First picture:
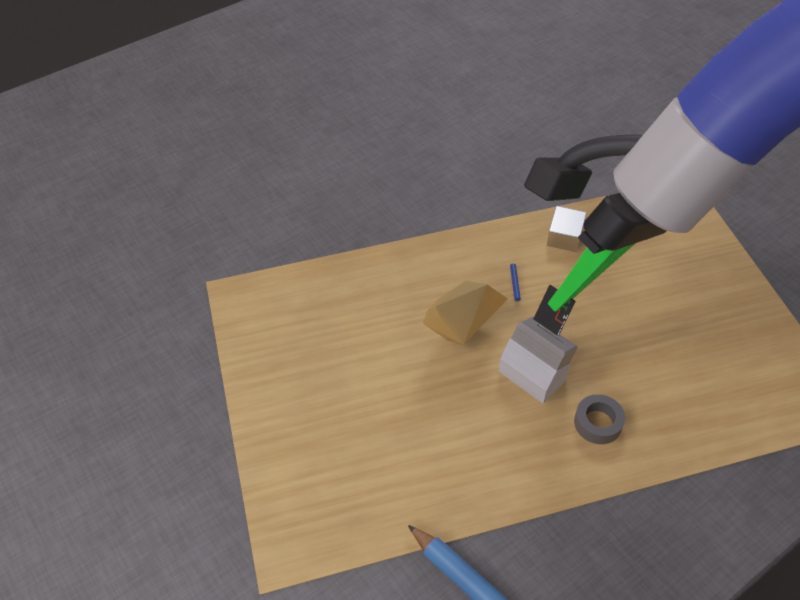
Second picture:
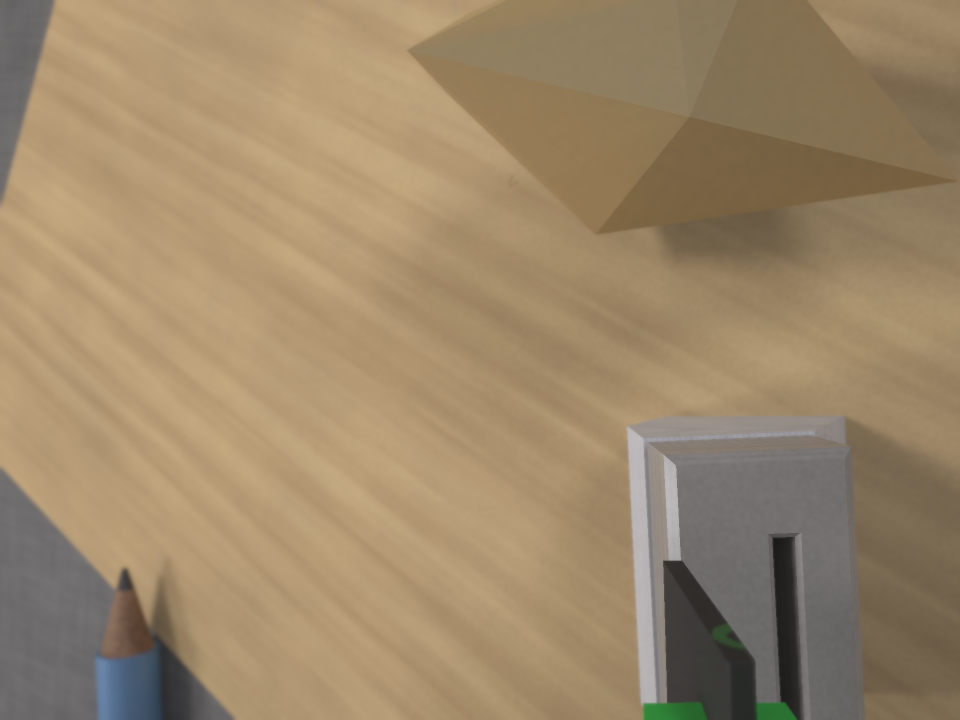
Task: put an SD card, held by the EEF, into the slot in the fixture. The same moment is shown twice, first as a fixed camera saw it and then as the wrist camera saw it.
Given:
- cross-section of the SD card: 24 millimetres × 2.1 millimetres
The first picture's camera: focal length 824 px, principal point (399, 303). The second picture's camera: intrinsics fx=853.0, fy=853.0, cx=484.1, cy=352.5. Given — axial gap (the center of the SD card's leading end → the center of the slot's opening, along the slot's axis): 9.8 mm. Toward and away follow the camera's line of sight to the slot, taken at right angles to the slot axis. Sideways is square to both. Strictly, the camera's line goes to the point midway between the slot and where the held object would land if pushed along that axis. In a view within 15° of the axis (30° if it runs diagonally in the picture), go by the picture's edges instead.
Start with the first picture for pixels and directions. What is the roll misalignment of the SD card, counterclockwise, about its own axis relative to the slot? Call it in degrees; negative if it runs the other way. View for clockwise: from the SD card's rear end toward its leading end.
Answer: -1.3

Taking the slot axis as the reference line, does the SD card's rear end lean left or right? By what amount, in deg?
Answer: left, 0.4°

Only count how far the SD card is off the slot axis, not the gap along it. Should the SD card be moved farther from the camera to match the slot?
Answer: Yes
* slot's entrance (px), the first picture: (550, 333)
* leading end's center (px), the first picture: (545, 327)
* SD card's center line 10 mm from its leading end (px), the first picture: (551, 316)
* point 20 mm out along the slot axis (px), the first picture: (561, 312)
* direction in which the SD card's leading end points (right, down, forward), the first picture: [-0.31, 0.82, 0.48]
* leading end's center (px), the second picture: (675, 668)
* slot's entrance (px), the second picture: (790, 639)
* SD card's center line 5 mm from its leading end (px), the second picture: (683, 685)
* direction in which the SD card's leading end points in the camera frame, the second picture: [0.06, 0.01, 1.00]
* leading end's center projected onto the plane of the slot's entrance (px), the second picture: (662, 638)
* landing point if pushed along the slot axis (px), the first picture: (540, 337)

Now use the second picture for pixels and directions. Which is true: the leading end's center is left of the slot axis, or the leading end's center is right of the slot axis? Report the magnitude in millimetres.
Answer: left, 15.5 mm

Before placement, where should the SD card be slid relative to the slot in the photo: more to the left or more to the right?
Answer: It should be slid more to the right.

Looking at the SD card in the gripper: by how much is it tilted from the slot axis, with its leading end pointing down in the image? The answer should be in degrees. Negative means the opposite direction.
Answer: 0.4
